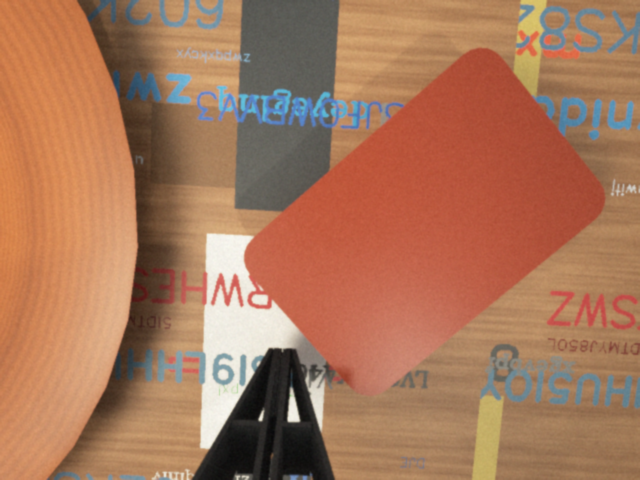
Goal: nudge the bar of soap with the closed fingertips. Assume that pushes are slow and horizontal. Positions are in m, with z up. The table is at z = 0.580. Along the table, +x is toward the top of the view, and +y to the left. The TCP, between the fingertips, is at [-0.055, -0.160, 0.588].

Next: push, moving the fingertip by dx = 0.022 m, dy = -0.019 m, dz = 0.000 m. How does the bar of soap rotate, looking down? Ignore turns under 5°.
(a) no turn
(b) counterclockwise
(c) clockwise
a

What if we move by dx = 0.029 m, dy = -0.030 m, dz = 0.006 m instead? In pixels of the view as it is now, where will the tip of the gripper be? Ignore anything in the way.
[382, 280]

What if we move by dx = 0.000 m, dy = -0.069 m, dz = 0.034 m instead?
[557, 421]

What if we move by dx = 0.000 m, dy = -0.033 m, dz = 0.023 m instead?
[401, 401]
